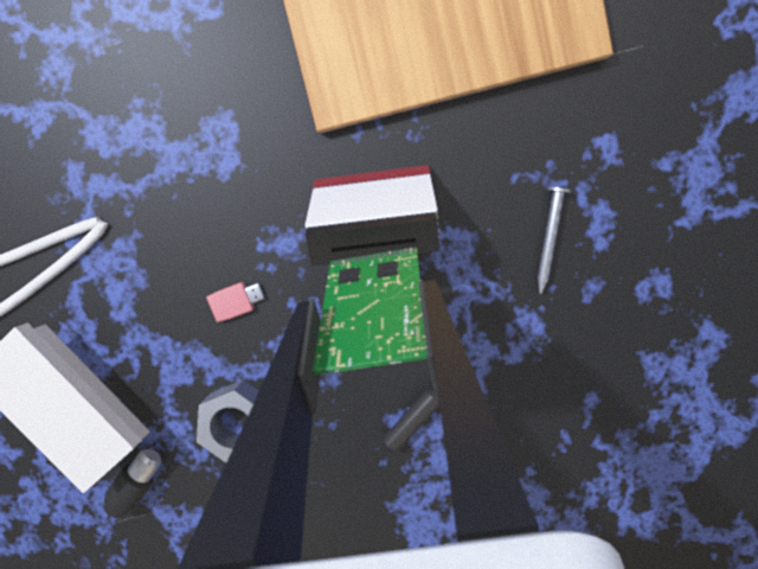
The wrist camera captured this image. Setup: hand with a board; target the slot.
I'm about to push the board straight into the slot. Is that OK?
No. Turn the board 3.2° clockwise, as seen from its back end. Then push it straight in.
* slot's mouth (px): (373, 245)
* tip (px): (373, 256)
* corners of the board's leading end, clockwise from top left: (330, 261), (416, 247), (416, 250), (331, 264)
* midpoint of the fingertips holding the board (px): (370, 308)
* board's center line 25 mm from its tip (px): (372, 289)
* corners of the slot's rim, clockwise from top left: (331, 248), (415, 238), (416, 242), (331, 252)
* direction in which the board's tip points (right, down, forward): [0.01, -0.50, 0.87]
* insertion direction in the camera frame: [-0.01, -0.52, 0.85]
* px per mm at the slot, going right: 2.5
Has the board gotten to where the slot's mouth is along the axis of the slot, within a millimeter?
no
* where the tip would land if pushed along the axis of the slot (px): (373, 245)
